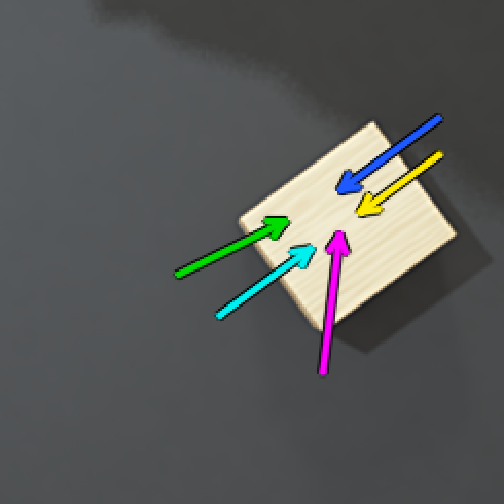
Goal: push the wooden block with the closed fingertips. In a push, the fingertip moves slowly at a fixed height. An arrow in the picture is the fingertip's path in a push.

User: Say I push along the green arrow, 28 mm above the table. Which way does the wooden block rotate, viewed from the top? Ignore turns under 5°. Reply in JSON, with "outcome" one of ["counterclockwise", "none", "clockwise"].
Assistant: {"outcome": "clockwise"}
